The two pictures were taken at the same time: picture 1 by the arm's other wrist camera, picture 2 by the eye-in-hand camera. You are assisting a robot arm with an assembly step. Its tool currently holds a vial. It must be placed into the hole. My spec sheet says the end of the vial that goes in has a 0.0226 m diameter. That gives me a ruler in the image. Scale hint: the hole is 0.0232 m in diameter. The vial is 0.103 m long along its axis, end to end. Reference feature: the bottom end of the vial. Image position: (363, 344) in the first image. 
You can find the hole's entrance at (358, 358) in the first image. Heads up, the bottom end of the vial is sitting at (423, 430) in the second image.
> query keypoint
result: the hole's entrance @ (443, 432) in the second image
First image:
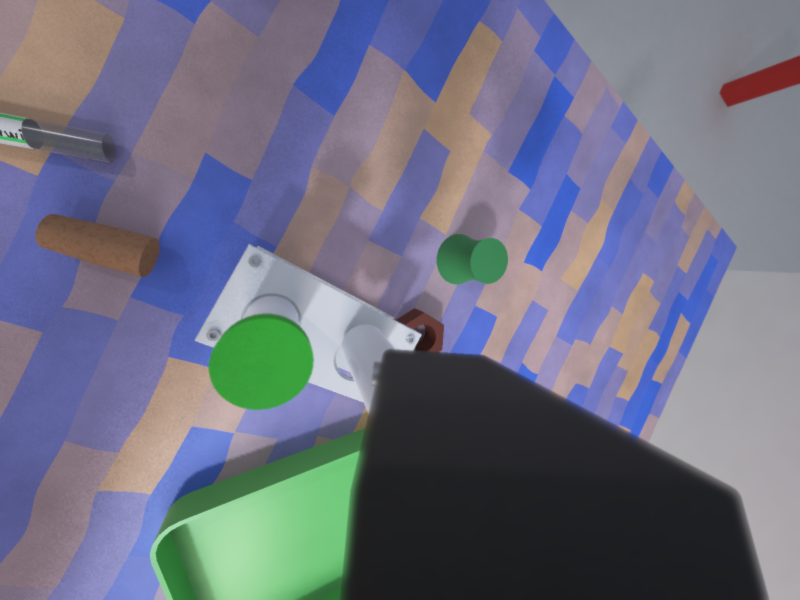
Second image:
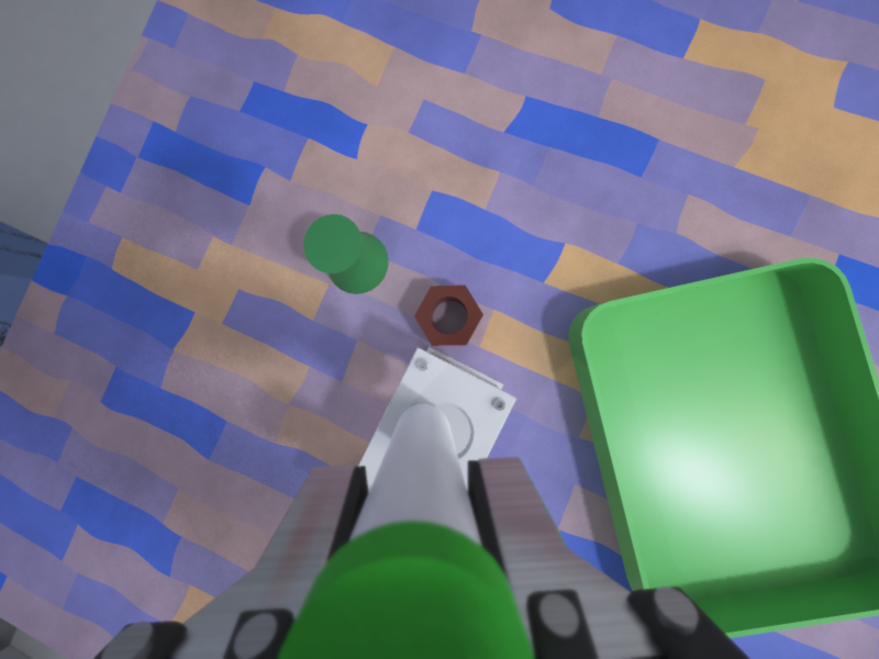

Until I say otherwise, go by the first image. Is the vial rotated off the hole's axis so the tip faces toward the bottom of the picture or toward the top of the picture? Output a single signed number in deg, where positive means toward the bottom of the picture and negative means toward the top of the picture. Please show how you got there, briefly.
Tip at (363, 344)
10 mm back along its center line: (368, 352)
If it were straight, that would be at (368, 350)
The difference has a component of 2.2 px toward the bottom of the picture
At about 1.97 px/mm, that's 2.2 / 1.97 = 1.1 mm
Its rear end leans asin(1.1 / 10) = 6° that way, so its tip points toward the top of the picture
Answer: -6

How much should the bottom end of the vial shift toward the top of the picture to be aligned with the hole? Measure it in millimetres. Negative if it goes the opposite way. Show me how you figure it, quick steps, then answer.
Tip at (363, 344), hole at (358, 358)
Gap along the axis ≈ 2.8 mm
Pushed straight in, it lands at (361, 342)
Its miss has a component of 15.1 px toward the top of the picture
Scale that way ≈ 1.82 px/mm
Offset = 15.1 / 1.82 = 8.3 mm
Answer: -8.3
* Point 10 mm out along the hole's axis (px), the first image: (363, 365)
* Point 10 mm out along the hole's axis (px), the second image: (441, 439)
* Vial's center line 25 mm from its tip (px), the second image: (422, 449)
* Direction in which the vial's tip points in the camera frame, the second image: [-0.03, 0.05, 1.00]
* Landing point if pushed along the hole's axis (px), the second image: (424, 428)
